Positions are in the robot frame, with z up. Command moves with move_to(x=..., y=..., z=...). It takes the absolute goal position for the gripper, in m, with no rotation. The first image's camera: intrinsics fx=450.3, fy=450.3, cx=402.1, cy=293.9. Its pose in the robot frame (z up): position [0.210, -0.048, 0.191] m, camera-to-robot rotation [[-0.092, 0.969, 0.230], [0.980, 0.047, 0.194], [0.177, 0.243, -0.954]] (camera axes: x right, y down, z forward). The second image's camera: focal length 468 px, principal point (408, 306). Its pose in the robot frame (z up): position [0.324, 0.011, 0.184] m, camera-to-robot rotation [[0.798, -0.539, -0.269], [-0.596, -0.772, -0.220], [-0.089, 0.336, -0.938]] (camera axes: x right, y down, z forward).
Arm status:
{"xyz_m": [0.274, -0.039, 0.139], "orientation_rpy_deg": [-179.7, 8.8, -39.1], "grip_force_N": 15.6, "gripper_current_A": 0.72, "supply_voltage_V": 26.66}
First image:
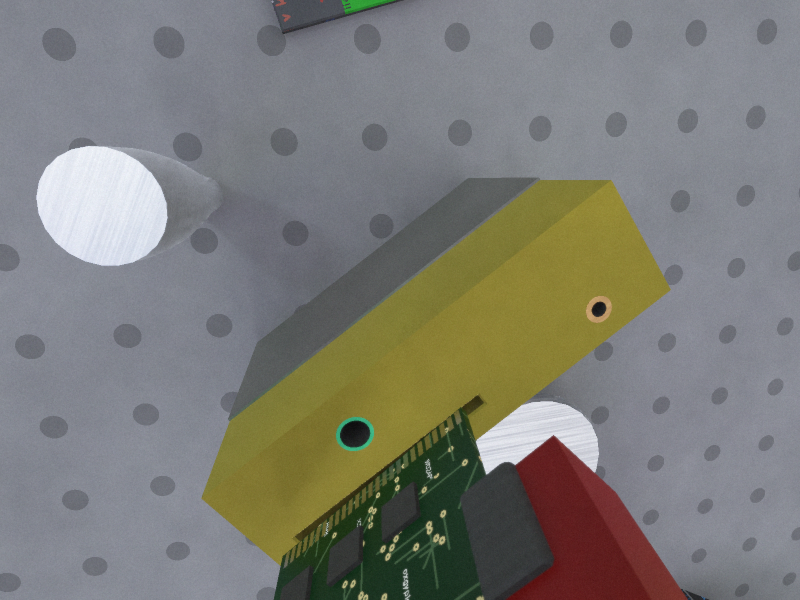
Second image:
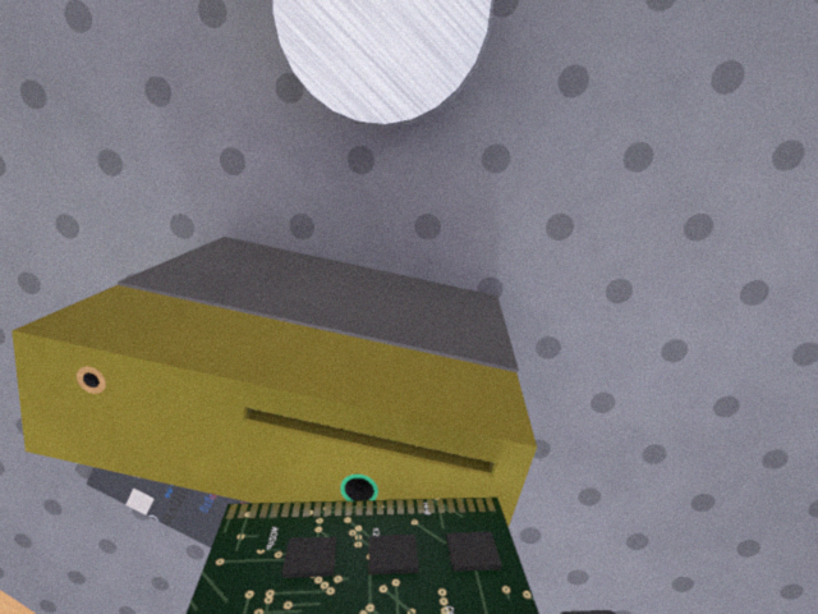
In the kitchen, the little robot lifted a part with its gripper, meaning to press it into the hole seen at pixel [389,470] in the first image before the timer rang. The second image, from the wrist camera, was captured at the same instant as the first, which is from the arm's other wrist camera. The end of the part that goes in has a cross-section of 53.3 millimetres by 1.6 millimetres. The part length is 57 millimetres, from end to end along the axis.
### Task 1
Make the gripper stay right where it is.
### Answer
move_to(x=0.274, y=-0.039, z=0.139)

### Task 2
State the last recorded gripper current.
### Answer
0.72 A

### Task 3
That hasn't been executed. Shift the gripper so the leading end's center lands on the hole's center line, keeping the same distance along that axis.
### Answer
move_to(x=0.277, y=-0.033, z=0.139)
